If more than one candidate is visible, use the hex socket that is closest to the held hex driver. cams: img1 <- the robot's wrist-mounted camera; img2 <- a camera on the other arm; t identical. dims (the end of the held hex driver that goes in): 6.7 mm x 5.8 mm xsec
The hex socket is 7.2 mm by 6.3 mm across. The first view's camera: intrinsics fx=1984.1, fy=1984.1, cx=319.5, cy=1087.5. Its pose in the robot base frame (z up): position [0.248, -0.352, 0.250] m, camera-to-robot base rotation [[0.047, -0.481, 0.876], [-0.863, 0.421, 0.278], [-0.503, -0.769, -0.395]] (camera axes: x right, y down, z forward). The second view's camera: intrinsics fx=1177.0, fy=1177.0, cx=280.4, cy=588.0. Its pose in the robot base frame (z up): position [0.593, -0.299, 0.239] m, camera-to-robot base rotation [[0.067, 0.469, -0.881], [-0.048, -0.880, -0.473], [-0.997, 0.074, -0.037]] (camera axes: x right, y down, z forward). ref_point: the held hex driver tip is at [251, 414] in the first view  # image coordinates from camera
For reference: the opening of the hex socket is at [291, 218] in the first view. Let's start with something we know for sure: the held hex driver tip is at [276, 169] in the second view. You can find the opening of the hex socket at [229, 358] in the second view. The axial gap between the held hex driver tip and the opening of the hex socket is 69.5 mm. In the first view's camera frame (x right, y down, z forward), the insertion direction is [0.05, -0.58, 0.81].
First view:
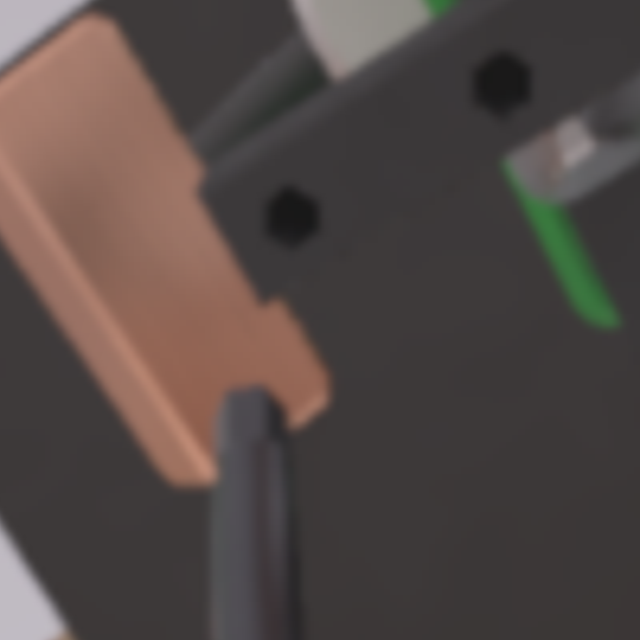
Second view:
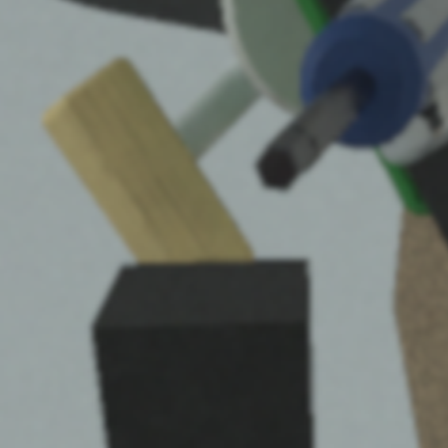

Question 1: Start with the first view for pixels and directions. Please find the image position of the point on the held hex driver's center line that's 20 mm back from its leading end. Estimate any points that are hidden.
[256, 538]
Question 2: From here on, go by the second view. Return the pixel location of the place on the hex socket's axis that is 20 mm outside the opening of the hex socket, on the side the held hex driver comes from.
[242, 284]
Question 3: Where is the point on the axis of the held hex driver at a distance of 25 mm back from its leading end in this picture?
[317, 127]
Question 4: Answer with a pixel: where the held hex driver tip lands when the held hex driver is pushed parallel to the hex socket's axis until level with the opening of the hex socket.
[249, 355]
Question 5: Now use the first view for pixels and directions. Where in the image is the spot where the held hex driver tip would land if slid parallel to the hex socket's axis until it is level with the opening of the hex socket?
[298, 233]
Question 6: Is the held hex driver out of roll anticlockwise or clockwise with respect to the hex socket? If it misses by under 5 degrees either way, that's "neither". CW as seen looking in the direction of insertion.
clockwise
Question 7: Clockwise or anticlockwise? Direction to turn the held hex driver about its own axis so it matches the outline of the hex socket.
anticlockwise
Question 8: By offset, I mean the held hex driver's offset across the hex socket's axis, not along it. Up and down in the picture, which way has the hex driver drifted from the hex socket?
Down
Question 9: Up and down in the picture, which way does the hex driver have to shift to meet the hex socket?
Up
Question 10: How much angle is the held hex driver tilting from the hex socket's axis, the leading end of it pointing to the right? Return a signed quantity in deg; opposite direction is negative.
-5
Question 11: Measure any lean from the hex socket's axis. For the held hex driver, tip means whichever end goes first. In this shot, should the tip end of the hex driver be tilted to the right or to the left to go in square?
It should be tilted to the right.
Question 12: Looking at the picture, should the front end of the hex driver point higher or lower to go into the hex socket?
lower
